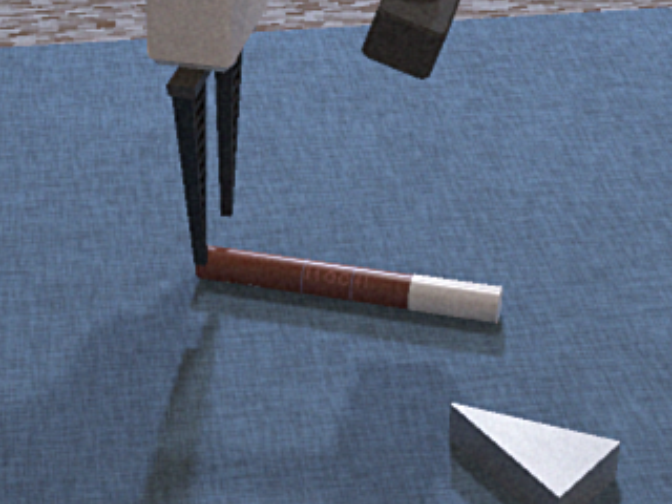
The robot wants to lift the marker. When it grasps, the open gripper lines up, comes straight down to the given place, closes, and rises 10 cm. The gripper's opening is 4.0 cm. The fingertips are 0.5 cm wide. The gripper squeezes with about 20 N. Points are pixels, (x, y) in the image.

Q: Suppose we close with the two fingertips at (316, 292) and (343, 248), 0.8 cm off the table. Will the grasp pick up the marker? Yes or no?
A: Yes
